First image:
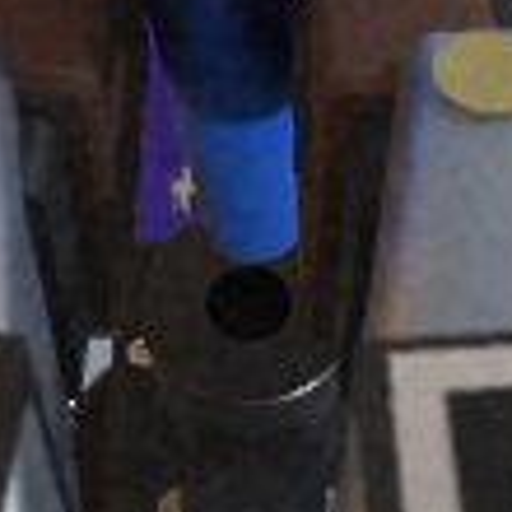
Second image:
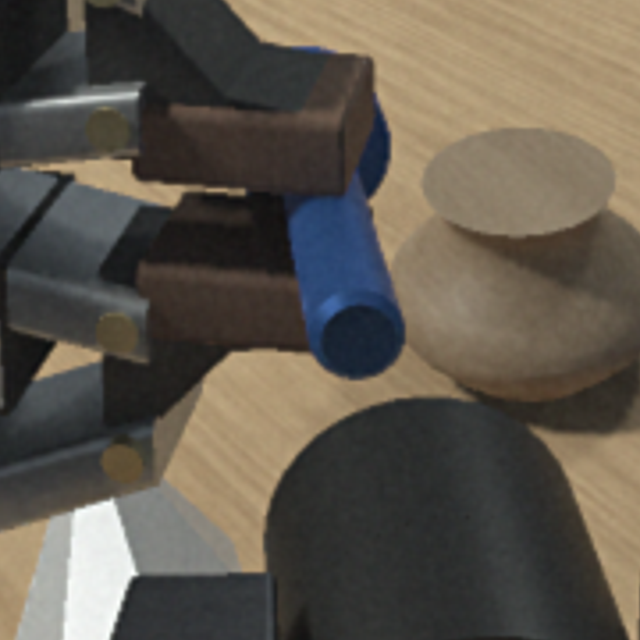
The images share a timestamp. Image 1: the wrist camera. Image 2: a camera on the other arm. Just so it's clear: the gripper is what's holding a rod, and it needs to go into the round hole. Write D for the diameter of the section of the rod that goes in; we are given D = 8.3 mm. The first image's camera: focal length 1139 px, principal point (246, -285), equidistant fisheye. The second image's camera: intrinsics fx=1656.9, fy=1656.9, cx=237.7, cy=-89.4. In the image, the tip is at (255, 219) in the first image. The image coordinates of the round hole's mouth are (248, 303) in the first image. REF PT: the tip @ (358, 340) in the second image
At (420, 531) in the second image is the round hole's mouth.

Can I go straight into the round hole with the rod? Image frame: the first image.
No. Swing the rod's rear end 4° to the right, pivoting on its tip. Move the rod 0.0005 m to the left and 0.0016 m further from the camera. Then push it straight in.
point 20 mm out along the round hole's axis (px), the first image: (248, 226)
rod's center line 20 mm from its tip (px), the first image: (234, 100)
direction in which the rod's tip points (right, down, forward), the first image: [0.07, 0.75, 0.65]
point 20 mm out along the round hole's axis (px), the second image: (384, 377)
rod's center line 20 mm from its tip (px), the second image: (335, 246)
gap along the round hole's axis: 0.0251 m
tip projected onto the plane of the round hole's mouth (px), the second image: (397, 526)
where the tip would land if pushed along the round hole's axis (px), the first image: (253, 317)
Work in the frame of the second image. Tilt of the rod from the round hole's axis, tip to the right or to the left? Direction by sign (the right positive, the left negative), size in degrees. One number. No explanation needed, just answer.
1
